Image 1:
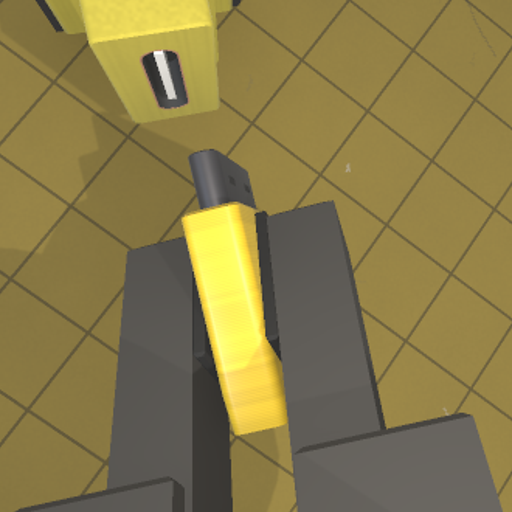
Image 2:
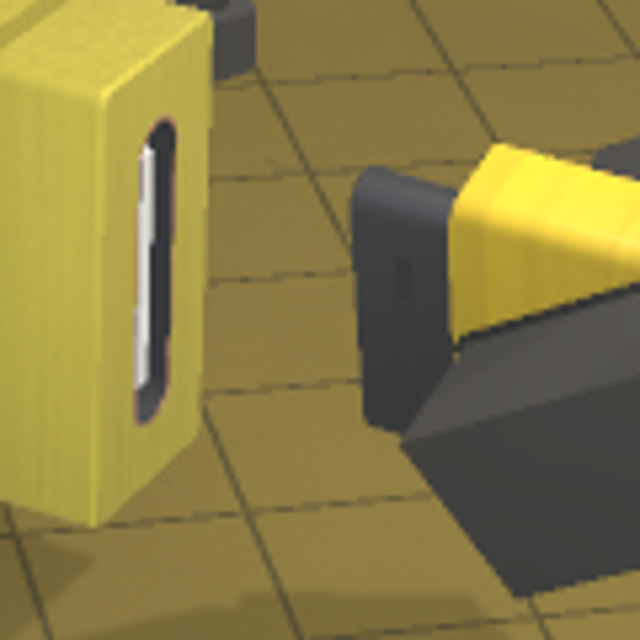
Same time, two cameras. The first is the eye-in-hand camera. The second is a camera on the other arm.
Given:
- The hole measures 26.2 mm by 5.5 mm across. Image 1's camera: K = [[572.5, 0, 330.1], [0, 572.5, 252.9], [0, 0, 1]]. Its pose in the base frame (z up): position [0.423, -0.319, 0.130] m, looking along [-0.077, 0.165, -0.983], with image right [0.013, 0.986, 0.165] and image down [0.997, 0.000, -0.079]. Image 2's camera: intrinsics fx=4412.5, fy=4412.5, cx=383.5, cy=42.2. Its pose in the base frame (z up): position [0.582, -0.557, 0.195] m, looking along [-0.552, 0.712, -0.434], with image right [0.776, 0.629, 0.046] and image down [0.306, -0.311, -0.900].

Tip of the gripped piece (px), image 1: (220,164)
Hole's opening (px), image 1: (167,83)
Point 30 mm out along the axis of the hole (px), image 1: (206,250)
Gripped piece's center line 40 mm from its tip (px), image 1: (273,386)
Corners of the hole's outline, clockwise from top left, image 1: (139,54), (175,48), (189,105), (160,109)
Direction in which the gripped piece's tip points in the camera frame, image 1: [-0.23, -0.97, 0.02]
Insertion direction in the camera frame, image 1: [-0.23, -0.97, 0.04]
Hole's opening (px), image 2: (154,273)
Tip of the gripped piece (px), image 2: (368,297)
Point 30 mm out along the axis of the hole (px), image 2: (506,372)
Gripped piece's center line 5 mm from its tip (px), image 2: (427,314)
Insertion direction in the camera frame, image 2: [-0.90, -0.23, 0.38]
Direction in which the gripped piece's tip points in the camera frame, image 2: [-0.90, -0.24, 0.37]
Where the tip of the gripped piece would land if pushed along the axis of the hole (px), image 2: (190,247)
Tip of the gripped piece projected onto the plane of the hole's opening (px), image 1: (200,78)

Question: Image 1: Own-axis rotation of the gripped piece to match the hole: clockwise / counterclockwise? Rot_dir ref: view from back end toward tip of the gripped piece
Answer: Clockwise

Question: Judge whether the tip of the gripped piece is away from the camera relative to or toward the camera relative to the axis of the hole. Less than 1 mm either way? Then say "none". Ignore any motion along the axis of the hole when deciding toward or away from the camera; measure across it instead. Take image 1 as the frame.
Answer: none

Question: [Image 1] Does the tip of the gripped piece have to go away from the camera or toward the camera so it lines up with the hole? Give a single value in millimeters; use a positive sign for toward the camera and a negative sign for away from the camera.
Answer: 0

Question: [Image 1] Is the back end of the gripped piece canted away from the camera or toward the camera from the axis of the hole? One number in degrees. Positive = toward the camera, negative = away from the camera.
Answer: -1.0

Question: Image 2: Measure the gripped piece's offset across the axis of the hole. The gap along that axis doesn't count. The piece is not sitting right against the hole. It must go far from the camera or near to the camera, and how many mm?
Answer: Near to the camera, by 5 mm.

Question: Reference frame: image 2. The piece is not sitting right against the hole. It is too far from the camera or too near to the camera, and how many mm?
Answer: Too far from the camera, by 5 mm.
